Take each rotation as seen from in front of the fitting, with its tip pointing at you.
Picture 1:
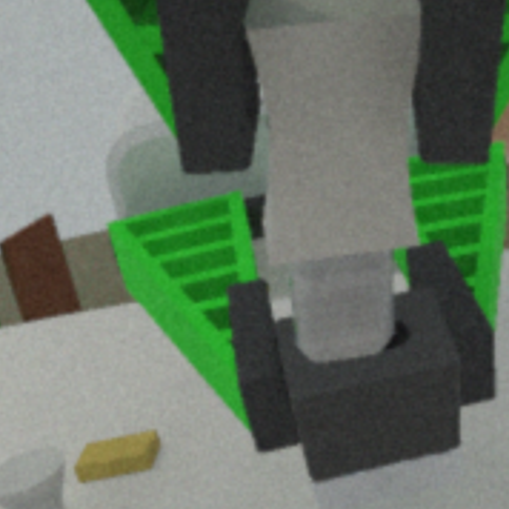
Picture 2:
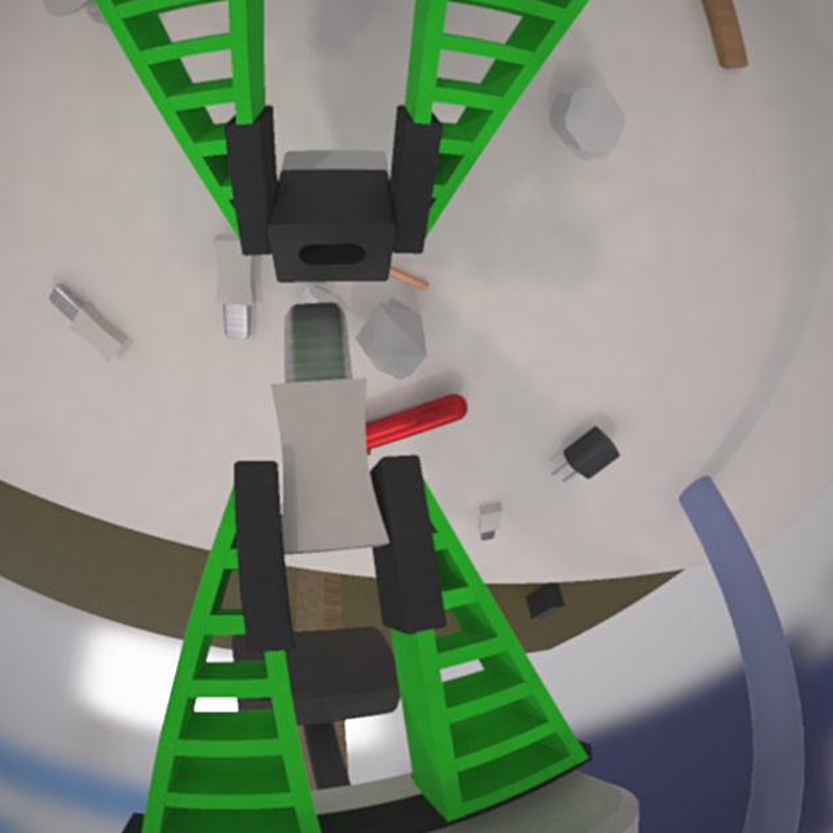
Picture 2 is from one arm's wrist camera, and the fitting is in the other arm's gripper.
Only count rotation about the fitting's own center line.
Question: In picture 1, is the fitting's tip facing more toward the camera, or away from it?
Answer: away
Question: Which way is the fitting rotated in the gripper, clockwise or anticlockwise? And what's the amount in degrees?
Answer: 9 degrees clockwise
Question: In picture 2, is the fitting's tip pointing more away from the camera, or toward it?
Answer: away
